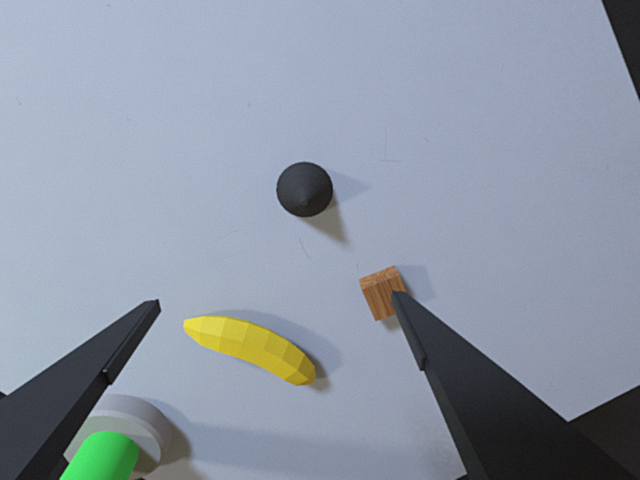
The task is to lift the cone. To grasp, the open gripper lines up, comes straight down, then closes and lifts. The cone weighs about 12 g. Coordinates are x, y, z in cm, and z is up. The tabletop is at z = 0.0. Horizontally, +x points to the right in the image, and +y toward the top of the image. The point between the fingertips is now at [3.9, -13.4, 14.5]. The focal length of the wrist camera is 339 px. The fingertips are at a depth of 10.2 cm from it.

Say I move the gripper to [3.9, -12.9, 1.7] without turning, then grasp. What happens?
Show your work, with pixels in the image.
Open fingertips: [235, 185] and [343, 182]
Their height above the table: 1.7 cm
Way in: clear.
The fingers overlap it by 0.6 cm from their tips.
They only catch its edge, so the first finger pushes it aside.
Answer: A finger catches its edge, and pushes it aside.
